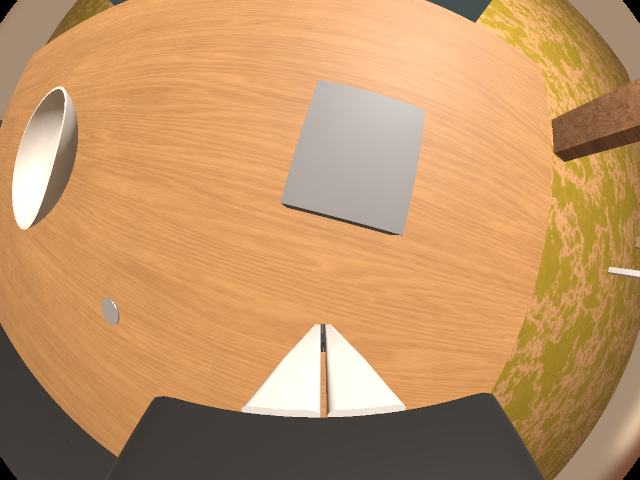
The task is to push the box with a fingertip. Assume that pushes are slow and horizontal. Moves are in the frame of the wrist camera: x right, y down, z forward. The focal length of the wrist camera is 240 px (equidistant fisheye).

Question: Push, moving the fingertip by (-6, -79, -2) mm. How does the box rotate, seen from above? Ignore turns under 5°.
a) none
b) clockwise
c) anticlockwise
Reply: b

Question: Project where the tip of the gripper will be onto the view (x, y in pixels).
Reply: (311, 190)

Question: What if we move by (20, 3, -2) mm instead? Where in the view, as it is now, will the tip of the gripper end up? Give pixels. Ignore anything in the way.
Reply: (357, 333)

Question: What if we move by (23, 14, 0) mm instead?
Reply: (360, 349)

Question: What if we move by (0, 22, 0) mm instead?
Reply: (322, 361)

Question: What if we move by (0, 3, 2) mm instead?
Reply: (322, 332)
